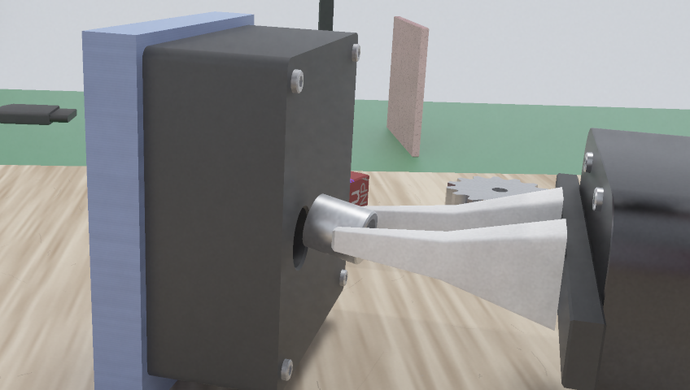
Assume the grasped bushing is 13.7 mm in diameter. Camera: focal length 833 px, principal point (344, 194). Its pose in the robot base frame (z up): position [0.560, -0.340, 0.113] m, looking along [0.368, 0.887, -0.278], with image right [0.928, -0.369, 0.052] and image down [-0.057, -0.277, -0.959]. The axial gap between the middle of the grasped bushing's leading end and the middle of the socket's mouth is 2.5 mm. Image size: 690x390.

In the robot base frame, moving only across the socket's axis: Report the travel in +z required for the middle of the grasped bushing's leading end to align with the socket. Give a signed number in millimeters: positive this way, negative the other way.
-4.3

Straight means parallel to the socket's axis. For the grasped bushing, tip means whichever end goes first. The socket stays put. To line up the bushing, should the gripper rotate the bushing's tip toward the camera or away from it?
Rotate the tip 5° toward the camera.

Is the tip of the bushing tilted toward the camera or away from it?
away

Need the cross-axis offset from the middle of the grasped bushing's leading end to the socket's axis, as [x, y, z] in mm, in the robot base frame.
[-1.2, -1.7, -4.3]

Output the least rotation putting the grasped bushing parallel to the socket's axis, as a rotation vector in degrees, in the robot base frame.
[-5, -8, 8]

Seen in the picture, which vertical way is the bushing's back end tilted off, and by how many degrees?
Down, 12°

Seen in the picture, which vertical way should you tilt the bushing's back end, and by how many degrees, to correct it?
Up, 12°
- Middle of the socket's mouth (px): (302, 237)
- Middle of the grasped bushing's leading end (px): (314, 220)
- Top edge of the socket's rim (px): (305, 208)
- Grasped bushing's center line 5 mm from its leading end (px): (333, 226)
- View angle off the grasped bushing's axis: 72°
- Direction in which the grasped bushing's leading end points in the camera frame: [-0.91, -0.30, 0.28]
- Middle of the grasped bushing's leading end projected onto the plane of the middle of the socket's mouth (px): (304, 219)
